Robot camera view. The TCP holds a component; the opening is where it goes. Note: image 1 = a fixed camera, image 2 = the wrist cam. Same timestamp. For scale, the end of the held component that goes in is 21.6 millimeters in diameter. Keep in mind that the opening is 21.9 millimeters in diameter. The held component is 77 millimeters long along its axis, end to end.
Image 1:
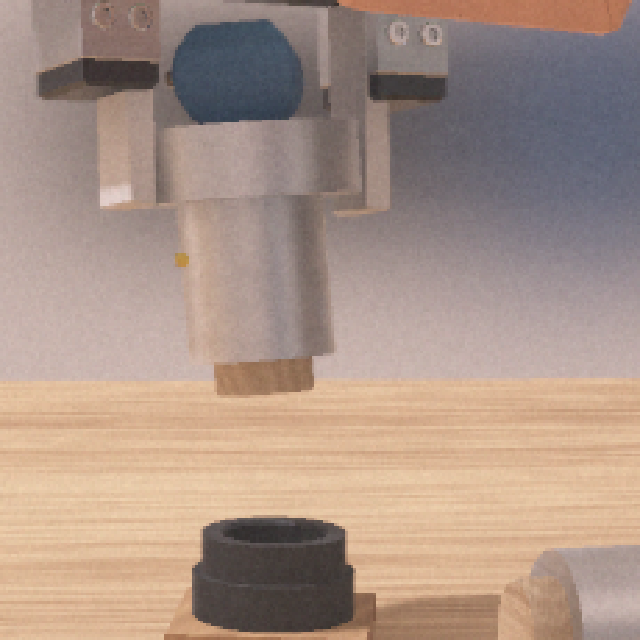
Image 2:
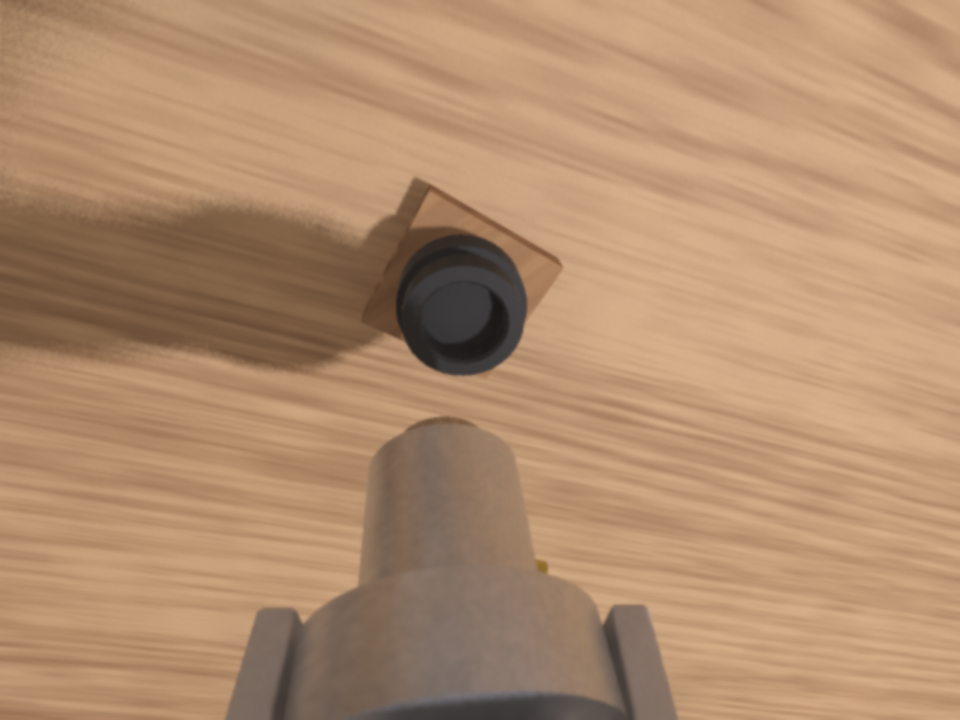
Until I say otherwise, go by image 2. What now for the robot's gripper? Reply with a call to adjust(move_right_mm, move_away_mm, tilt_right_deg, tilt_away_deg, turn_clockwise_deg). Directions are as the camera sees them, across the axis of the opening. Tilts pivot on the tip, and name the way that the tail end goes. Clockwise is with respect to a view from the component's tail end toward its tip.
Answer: adjust(6.4, -17.2, -1, -8, 0)
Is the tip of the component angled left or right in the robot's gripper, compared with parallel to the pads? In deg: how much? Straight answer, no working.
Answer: 4° left
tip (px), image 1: [265, 392]
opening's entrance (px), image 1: [274, 531]
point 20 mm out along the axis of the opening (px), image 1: [274, 438]
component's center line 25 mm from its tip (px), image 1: [255, 276]
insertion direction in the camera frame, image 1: [-0.03, 0.95, 0.32]
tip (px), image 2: [442, 448]
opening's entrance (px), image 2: [463, 324]
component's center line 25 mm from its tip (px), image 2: [447, 550]
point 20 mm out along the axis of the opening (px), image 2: [467, 366]
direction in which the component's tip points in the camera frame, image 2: [-0.10, -0.64, 0.77]
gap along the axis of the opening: 26.8 mm
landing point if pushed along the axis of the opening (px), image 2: [441, 382]
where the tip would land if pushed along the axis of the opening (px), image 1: [265, 513]
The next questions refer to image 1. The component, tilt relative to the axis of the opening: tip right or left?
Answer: right
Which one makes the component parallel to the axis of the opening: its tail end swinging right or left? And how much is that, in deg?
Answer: 5° right
